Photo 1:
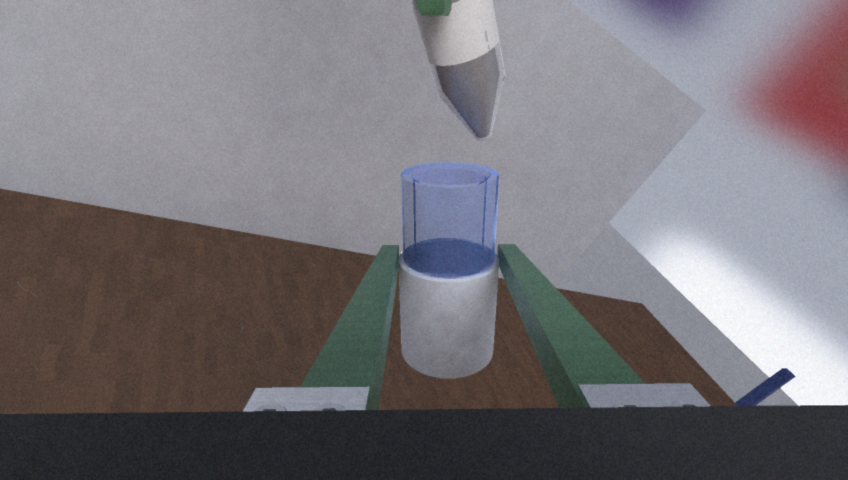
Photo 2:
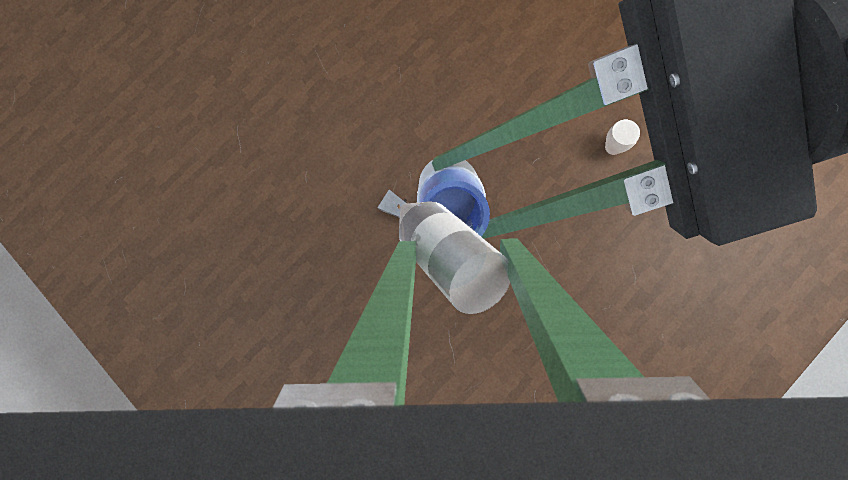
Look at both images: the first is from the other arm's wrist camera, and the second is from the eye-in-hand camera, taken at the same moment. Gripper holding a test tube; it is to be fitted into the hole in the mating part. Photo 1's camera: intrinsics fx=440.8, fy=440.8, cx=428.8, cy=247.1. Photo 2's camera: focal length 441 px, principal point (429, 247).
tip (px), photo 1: (483, 136)
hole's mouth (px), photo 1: (449, 173)
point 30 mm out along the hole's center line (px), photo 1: (451, 58)
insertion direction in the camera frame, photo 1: [0.00, 0.91, 0.41]
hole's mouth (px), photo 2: (454, 215)
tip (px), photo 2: (406, 209)
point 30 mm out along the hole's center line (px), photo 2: (458, 240)
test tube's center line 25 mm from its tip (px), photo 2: (434, 237)
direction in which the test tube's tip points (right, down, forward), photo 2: [-0.41, -0.43, 0.80]
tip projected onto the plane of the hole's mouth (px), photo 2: (407, 204)
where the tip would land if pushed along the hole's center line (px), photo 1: (482, 161)

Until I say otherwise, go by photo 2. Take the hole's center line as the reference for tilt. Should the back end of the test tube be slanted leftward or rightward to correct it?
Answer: It should be slanted leftward.

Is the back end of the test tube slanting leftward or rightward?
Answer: It slants rightward.

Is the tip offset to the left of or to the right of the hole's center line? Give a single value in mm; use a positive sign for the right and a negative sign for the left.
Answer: -18

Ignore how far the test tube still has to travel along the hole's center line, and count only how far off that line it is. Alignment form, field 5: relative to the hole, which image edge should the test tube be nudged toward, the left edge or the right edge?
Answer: Right edge

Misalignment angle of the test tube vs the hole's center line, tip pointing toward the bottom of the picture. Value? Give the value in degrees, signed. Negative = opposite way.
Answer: -8

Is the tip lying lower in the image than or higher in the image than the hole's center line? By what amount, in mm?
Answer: 5 mm higher

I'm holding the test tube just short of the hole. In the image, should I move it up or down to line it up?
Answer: down

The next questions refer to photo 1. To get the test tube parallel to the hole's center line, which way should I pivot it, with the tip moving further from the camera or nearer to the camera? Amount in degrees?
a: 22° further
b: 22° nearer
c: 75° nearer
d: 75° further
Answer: b
